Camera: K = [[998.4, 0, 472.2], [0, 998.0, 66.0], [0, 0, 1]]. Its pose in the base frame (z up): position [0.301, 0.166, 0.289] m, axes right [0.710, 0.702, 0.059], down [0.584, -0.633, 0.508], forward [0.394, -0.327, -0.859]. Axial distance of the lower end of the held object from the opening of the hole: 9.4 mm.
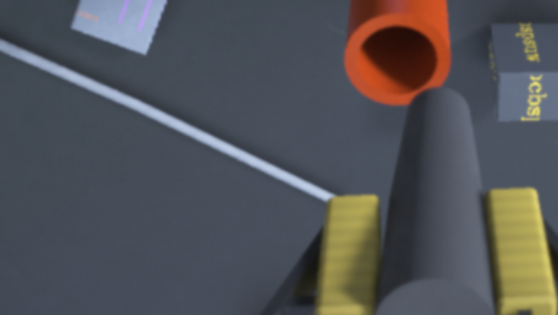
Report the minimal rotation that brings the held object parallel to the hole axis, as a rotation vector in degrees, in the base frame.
[2, 5, 0]
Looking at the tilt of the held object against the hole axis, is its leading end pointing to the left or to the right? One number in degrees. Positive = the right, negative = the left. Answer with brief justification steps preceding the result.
Leading end at (438, 114)
30 mm back along its center line: (435, 239)
If it were straight, that would be at (445, 256)
The difference has a component of 9.6 px to the left
At about 8.67 px/mm, that's 9.6 / 8.67 = 1.1 mm
Its rear end leans asin(1.1 / 30) = 2° that way, so its leading end points to the right
So: 2
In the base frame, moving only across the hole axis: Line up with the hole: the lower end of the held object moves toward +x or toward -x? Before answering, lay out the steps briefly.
Move to the right ≈ -5.7 mm, along [0.72, 0.70, 0.00]
Move further from the camera ≈ -3.5 mm, along [0.70, -0.72, 0.00]
x: -5.7 × 0.72 + -3.5 × 0.7 = -6.6 mm
So: -x
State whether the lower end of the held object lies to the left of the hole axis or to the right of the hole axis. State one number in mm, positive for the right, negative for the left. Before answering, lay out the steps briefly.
Leading end at (438, 114), hole at (397, 60)
Gap along the axis ≈ 9.4 mm
Pushed straight in, it lands at (436, 80)
Its miss has a component of 38.3 px to the right
Scale that way ≈ 6.73 px/mm
Offset = 38.3 / 6.73 = 5.7 mm
So: 5.7
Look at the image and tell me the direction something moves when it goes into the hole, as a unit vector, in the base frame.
[0.00, 0.00, -1.00]
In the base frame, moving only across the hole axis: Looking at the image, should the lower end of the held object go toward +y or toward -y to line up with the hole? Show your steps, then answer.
Move to the right ≈ -5.7 mm, along [0.72, 0.70, 0.00]
Move further from the camera ≈ -3.5 mm, along [0.70, -0.72, 0.00]
y: -5.7 × 0.7 + -3.5 × -0.72 = -1.5 mm
So: -y
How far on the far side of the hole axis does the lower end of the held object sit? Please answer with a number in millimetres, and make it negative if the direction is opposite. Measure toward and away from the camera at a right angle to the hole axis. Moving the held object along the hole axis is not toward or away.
3.5
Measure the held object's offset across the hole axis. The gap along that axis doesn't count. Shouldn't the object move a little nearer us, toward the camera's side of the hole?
Yes
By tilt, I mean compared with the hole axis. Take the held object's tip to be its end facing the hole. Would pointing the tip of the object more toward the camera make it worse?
No
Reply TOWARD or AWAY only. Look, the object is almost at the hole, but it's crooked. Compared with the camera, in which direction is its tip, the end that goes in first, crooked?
AWAY
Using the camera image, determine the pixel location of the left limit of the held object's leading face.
(406, 114)
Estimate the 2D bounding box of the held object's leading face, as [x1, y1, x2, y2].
[407, 86, 469, 141]
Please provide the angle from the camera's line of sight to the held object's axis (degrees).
28°
